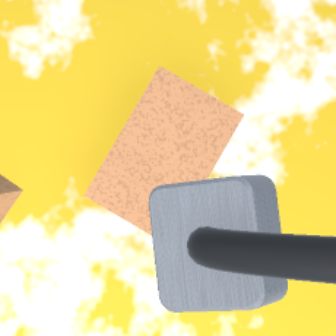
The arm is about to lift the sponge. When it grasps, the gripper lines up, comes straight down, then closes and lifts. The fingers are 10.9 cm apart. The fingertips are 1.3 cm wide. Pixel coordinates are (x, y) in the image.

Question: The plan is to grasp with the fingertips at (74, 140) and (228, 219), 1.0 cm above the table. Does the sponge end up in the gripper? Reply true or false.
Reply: true
